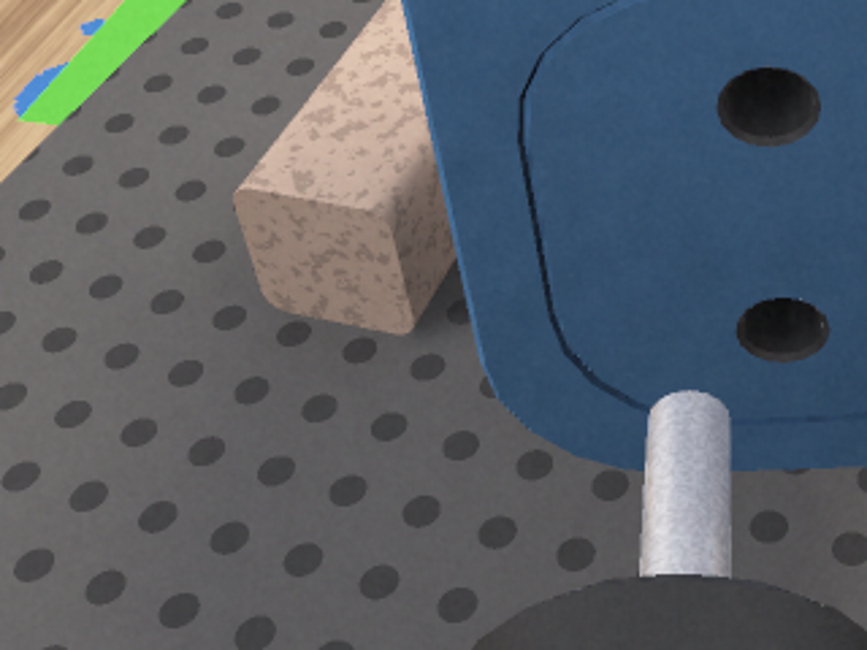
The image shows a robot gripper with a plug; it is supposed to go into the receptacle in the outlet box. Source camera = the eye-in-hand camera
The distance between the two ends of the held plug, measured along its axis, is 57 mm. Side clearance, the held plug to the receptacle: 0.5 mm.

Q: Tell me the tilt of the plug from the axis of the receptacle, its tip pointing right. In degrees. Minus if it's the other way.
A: -1
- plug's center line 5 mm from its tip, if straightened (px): [682, 616]
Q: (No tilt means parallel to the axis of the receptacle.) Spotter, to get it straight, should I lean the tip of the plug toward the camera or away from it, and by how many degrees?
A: Toward the camera, 5°
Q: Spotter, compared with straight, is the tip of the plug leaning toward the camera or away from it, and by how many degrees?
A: Away from the camera, 5°
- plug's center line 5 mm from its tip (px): [684, 611]
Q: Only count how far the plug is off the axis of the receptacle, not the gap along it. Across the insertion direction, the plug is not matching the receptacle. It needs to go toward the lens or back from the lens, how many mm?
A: Toward the lens, 7.6 mm.
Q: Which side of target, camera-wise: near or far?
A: Far.
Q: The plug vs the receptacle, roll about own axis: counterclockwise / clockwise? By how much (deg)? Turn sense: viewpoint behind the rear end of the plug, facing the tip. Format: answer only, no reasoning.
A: 5° clockwise
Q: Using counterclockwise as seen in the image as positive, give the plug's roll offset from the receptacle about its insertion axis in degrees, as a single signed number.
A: -5
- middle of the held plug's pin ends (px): [686, 537]
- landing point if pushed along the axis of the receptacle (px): [695, 309]
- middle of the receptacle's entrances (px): [776, 225]
